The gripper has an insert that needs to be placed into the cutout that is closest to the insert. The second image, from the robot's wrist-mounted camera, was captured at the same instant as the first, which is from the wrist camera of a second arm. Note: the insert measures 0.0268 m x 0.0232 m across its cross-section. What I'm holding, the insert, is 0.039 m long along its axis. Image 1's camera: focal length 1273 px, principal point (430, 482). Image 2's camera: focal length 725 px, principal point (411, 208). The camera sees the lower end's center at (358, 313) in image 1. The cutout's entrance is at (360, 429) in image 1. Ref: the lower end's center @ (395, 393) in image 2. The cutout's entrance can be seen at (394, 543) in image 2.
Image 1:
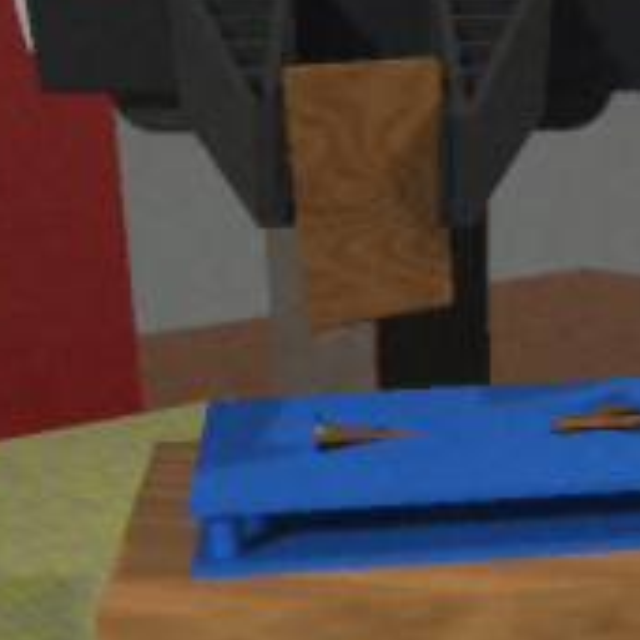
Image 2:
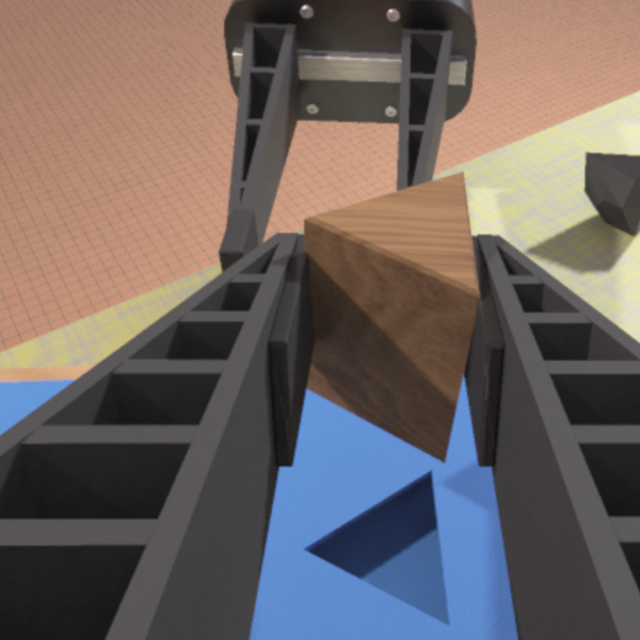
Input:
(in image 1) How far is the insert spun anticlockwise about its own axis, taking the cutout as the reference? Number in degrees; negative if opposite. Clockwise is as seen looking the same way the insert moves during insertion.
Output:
-4
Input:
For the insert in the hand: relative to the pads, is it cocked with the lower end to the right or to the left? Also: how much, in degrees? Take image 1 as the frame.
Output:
3 degrees right
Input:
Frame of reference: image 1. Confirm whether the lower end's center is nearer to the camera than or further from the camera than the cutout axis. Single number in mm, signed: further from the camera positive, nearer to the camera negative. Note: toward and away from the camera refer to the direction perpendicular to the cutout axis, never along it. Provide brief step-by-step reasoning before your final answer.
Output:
Image 1: lower end at (358, 313), cutout at (360, 429)
Image 2: lower end at (395, 393), cutout at (394, 543)
Let g be the gap along the axis, d the offset away from image 1's camera, and s the offset to the right in image 1
s ≈ 0.5 mm
In image 1 it looks 18.9 mm out along the axis: 0.97 g + 0.26 d = 18.9
In image 2 it looks 23.4 mm out along the axis: 0.43 g - 0.9 d - 0.08 s = 23.4
Solving: g = 23.5 mm, d = -14.8 mm
Answer: -14.8
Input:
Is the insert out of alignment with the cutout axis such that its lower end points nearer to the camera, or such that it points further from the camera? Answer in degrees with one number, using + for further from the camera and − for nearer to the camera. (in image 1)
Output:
1
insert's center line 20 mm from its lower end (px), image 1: (348, 187)
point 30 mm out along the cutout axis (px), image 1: (353, 261)
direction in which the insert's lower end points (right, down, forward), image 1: [0.06, 0.95, 0.32]
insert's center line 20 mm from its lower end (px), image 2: (405, 313)
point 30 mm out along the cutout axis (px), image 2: (401, 449)
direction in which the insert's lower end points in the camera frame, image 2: [-0.09, 0.78, 0.63]
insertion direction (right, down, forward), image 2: [-0.05, 0.77, 0.64]
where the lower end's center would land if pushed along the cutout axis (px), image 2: (391, 467)
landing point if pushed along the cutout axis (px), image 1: (364, 452)
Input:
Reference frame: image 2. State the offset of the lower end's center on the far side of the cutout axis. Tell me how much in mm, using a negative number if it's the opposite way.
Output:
14.7
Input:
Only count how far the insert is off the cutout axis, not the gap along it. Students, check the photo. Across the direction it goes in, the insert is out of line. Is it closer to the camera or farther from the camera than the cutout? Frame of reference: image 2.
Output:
Farther
